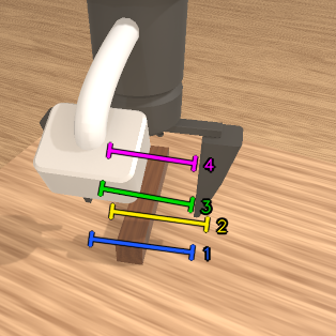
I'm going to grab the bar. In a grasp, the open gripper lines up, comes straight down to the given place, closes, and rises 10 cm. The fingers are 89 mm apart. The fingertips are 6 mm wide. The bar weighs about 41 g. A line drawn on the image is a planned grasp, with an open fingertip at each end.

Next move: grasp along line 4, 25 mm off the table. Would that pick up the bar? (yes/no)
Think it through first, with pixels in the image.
Open fingertips: (109, 150) and (194, 163)
Way in: clear.
Between the pads: nothing. They close 4 mm short of it.
Answer: no
